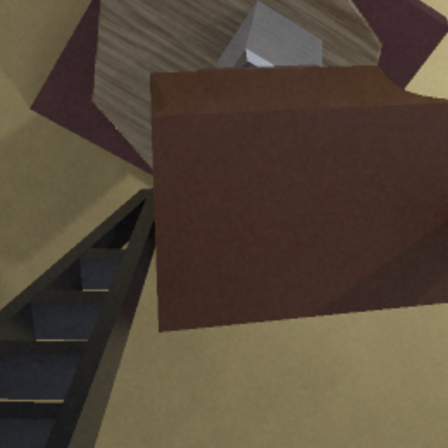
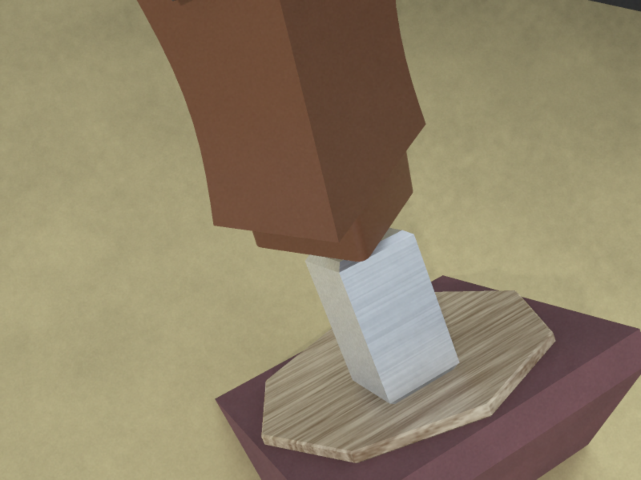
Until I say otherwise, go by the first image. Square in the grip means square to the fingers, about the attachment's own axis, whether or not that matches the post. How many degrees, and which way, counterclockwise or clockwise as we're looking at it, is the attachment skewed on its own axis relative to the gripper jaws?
2 degrees counterclockwise
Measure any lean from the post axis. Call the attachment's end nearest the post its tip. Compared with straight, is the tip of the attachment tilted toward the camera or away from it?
The tip is tilted 19° away from the camera.
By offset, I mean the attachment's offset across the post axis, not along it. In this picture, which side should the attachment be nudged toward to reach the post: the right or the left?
It should be nudged toward the left.
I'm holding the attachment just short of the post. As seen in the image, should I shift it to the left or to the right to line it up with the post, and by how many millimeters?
To the left, 1.3 mm
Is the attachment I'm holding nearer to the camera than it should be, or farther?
It's farther than it should be.
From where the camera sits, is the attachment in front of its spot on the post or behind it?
behind
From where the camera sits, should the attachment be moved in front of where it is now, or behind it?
in front
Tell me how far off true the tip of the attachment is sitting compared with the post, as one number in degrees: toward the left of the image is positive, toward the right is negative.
9°
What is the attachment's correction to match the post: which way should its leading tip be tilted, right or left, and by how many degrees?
Right, 9 degrees
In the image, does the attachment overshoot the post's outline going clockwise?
No.
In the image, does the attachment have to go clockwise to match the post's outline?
Yes.
